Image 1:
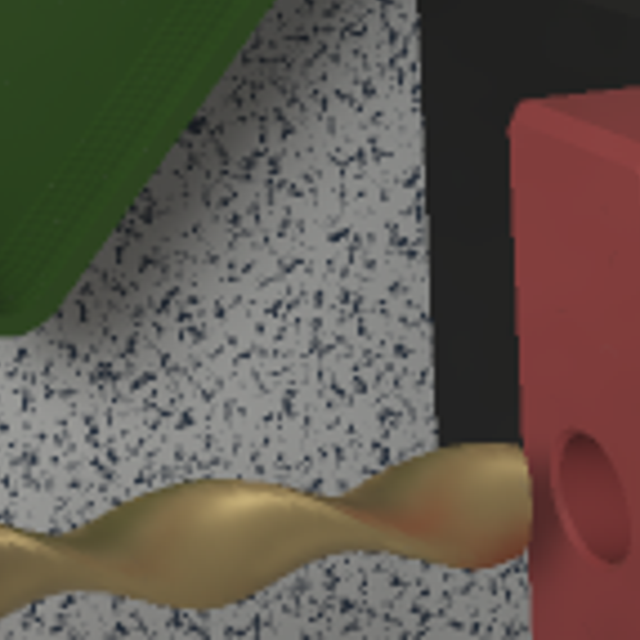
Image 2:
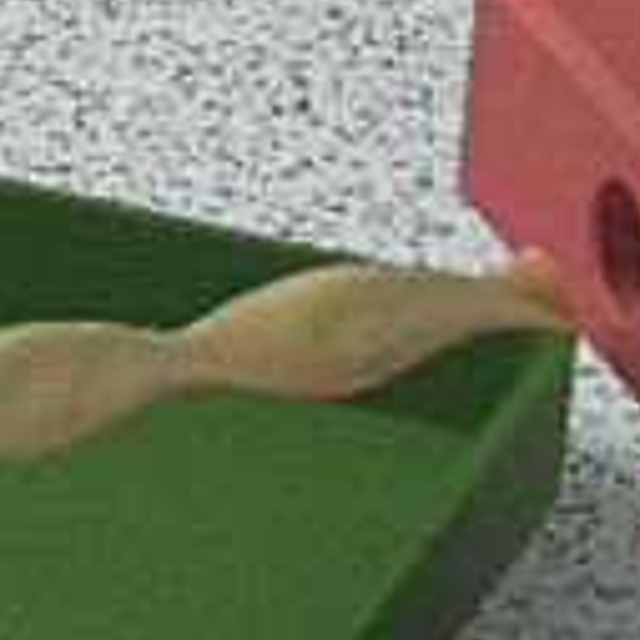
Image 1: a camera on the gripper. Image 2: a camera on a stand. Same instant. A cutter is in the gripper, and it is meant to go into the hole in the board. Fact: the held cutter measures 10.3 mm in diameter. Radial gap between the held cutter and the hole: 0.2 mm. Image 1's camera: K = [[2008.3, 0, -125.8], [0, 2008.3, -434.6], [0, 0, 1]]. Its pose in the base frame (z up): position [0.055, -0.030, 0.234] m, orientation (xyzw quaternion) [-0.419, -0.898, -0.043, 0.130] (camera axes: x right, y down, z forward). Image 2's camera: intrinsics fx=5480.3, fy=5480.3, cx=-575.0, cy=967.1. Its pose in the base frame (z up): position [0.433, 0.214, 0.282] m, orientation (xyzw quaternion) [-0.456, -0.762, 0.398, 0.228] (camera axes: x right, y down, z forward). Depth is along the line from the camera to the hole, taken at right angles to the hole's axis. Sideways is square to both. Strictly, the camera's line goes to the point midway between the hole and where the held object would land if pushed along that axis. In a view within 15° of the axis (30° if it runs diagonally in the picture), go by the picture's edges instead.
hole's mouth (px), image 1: (589, 499)
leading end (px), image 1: (518, 499)
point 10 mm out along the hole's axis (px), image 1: (492, 516)
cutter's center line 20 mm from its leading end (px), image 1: (314, 528)
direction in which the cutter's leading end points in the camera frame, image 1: [0.98, -0.03, 0.21]
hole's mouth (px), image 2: (618, 252)
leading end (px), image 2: (550, 289)
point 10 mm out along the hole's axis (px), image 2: (501, 267)
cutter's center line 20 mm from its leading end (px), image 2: (314, 335)
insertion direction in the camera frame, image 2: [0.97, -0.15, 0.18]
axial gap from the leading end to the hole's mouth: 5.7 mm
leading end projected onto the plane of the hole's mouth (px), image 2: (615, 281)
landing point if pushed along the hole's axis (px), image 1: (572, 490)

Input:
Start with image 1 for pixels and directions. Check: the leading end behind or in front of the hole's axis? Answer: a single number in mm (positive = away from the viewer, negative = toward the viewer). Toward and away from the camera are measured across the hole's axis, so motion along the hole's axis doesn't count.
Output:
2.3

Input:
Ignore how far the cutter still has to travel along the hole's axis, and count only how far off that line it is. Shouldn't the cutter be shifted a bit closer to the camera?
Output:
Yes

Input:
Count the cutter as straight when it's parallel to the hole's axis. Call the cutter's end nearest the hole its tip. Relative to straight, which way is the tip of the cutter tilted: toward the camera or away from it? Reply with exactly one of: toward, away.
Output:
toward

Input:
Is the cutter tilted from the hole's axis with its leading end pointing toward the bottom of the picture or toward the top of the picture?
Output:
down

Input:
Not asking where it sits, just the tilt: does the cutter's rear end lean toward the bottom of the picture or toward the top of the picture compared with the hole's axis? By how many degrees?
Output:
up, 2°
